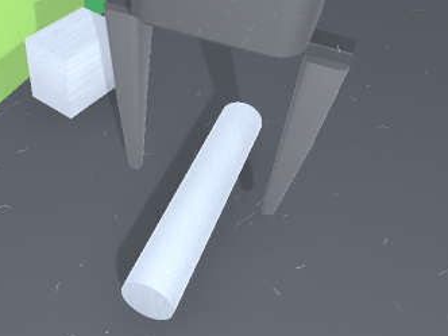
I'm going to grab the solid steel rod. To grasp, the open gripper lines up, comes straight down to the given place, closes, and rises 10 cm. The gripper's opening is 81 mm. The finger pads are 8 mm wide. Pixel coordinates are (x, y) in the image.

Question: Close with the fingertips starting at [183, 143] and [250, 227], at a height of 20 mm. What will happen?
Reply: It slips out of the fingers as they lift.
